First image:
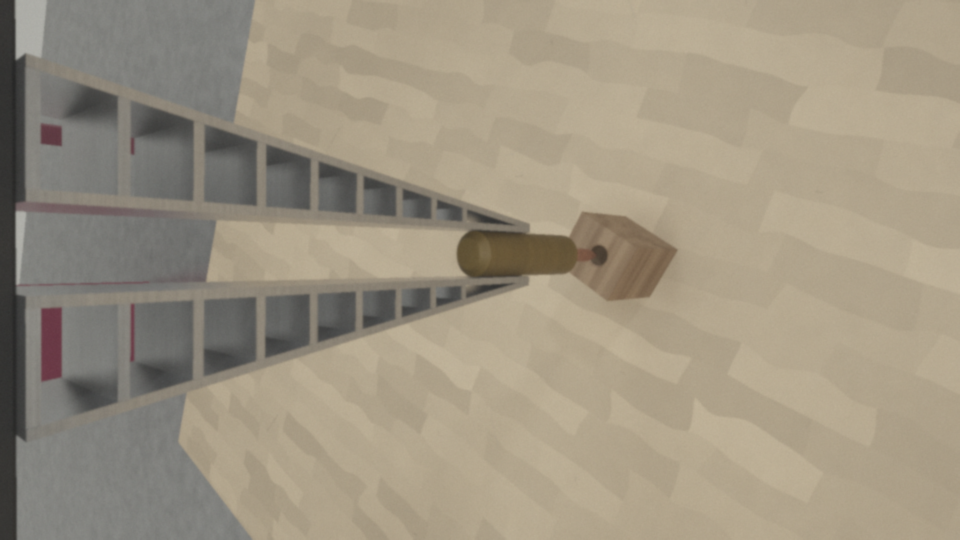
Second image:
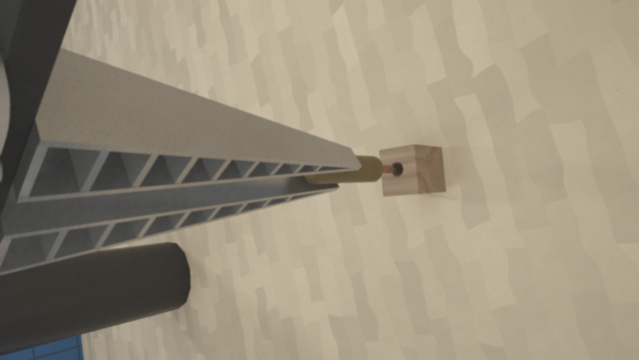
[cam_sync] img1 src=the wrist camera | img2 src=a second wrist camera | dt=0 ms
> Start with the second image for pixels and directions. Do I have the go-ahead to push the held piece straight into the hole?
Yes. It's lined up and straight, so slide it straight in.
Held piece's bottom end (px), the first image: [596, 255]
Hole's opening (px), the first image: [597, 255]
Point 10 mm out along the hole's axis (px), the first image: [580, 255]
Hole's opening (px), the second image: [396, 169]
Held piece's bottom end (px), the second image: [395, 169]
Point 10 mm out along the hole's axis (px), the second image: [385, 169]
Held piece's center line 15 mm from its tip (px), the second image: [378, 169]
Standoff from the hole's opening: 0.7 mm
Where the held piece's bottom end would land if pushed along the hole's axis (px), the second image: [396, 169]
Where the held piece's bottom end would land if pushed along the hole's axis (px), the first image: [597, 255]
